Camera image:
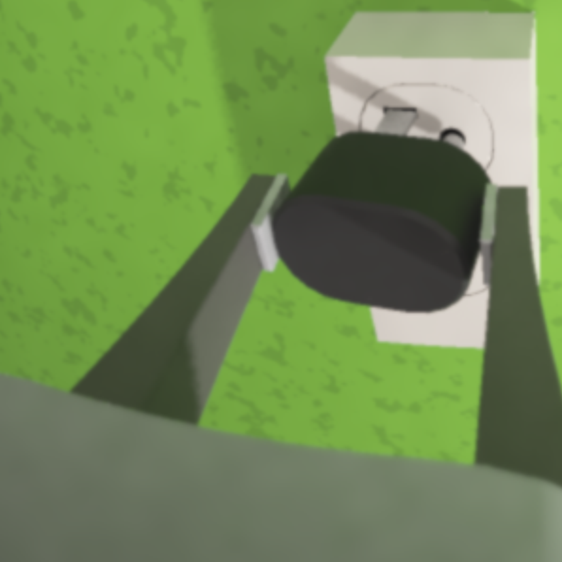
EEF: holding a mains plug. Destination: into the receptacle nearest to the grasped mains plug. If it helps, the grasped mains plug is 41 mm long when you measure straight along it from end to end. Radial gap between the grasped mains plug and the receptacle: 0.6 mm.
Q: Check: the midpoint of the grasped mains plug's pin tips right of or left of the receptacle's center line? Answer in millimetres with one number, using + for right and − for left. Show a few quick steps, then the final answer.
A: Leading end at (427, 140), receptacle at (425, 138)
Gap along the axis ≈ 2.0 mm
Pushed straight in, it lands at (429, 135)
Its miss has a component of 2.6 px right
Scale that way ≈ 4.58 px/mm
Offset = 2.6 / 4.58 = 0.6 mm
Final answer: 0.6
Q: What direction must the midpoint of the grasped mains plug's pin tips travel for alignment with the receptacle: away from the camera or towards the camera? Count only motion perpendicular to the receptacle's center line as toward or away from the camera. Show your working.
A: Leading end at (427, 140), receptacle at (425, 138)
Gap along the axis ≈ 2.0 mm
Pushed straight in, it lands at (429, 135)
Its miss has a component of 3.8 px towards the camera
Scale that way ≈ 3.76 px/mm
Offset = 3.8 / 3.76 = 1.0 mm
Final answer: away
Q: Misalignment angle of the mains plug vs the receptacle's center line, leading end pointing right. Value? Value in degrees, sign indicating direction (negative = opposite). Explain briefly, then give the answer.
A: Leading end at (427, 140)
30 mm back along its center line: (384, 224)
If it were straight, that would be at (400, 227)
The difference has a component of 16.8 px left
At about 5.57 px/mm, that's 16.8 / 5.57 = 3.0 mm
Its rear end leans asin(3.0 / 30) = 6° that way, so its leading end points right
Final answer: 6
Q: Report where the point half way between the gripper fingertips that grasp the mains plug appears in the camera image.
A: (387, 201)
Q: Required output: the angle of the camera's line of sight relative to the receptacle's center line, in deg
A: 34°
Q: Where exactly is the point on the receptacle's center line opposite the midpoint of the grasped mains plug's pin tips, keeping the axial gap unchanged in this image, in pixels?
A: (424, 143)
